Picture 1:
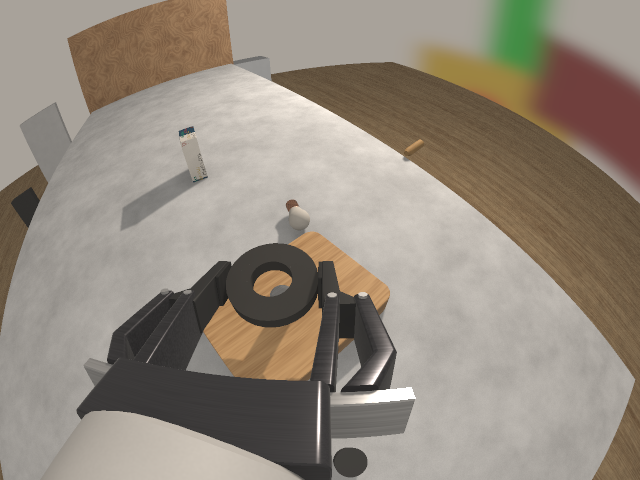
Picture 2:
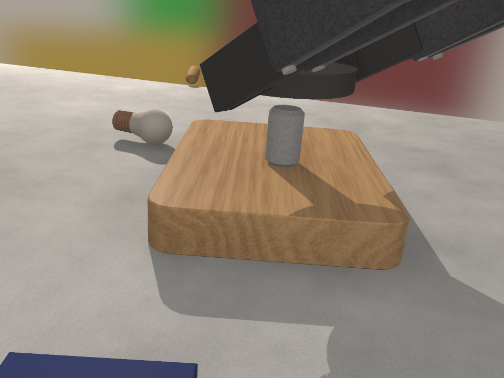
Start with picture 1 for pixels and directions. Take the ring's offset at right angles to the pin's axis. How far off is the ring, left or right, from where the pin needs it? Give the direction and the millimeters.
4.1 mm left

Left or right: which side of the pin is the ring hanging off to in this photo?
left
